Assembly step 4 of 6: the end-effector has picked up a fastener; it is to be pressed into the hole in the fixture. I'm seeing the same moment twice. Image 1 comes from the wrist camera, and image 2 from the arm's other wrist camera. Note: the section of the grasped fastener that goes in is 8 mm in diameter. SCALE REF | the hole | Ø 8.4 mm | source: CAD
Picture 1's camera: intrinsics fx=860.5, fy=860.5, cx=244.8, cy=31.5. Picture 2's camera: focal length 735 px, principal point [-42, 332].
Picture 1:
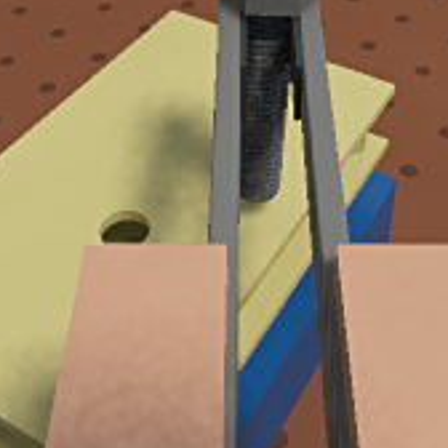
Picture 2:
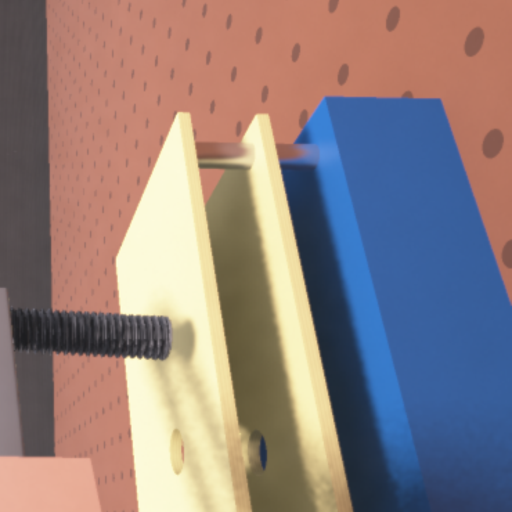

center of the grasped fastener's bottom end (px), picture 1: [256, 186]
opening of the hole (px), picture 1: [124, 229]
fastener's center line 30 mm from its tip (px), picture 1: [267, 40]
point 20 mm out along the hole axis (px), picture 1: [114, 138]
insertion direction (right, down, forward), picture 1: [0.00, 0.82, 0.57]
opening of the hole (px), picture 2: [176, 451]
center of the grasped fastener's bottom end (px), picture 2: [166, 338]
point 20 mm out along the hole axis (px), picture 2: [67, 450]
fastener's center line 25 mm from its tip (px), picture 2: [21, 330]
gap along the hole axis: 4.8 mm
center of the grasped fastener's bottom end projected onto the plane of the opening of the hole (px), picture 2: [193, 338]
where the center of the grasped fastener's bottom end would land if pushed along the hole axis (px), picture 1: [256, 206]

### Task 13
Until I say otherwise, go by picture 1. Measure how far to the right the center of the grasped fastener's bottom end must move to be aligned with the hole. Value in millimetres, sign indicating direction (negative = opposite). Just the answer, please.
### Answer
-22.2

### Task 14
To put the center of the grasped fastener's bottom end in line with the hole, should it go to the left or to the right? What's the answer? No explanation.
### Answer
left

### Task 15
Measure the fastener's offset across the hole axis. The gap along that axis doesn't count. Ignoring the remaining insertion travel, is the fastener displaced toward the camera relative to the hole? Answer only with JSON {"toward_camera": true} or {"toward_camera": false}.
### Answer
{"toward_camera": false}

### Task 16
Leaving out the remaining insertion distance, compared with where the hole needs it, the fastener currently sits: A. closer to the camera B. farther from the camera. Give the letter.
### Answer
B

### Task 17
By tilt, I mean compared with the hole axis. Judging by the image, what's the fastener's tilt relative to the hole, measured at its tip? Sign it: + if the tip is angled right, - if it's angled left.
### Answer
-3°

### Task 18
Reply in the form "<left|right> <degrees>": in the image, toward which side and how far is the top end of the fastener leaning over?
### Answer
right 3

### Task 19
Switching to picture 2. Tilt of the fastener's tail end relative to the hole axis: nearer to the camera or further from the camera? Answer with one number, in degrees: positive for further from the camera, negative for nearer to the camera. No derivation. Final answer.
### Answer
-2
